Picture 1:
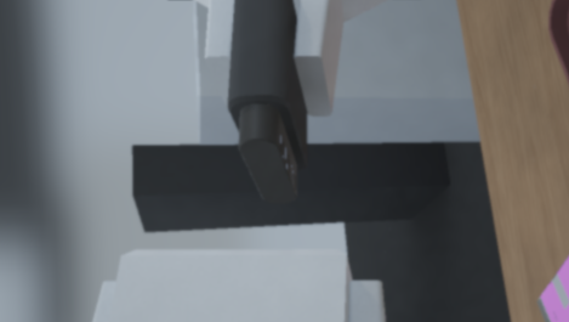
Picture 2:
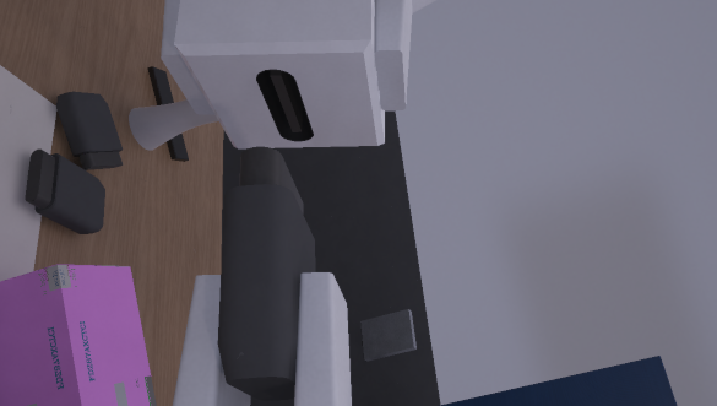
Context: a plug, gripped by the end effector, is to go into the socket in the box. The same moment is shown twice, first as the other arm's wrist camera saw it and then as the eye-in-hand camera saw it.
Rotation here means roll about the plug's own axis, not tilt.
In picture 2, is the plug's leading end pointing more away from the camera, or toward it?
Away
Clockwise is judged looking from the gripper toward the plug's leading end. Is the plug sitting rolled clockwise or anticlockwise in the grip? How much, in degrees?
0 degrees
